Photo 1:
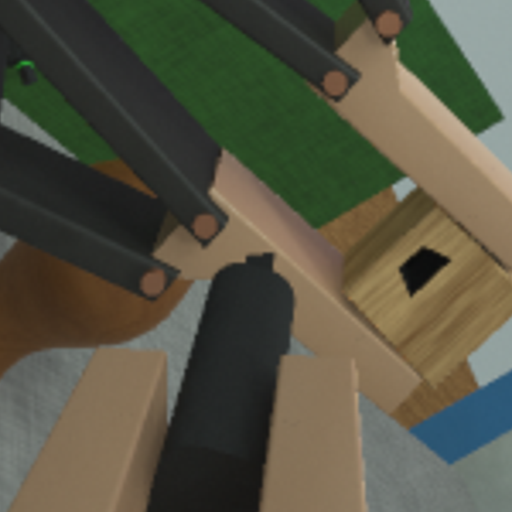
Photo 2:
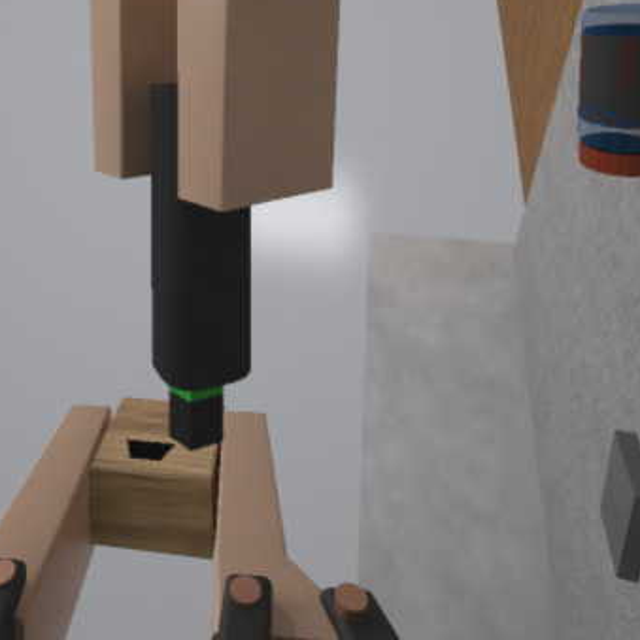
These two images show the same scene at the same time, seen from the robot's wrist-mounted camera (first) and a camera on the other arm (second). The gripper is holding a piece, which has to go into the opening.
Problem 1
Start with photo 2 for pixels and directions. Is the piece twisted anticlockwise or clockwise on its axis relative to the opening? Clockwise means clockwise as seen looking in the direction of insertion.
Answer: Anticlockwise
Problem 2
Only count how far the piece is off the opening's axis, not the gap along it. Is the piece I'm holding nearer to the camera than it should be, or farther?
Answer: It's nearer than it should be.
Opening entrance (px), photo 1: [420, 267]
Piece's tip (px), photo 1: [256, 273]
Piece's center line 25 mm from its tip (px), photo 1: [239, 356]
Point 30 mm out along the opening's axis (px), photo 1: [432, 355]
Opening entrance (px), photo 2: [148, 450]
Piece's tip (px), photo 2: [201, 438]
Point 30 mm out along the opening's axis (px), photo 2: [145, 310]
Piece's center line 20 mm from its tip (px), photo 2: [200, 315]
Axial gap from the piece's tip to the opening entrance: 22 mm
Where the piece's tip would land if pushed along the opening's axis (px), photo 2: [203, 569]
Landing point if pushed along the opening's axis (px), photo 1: [267, 220]
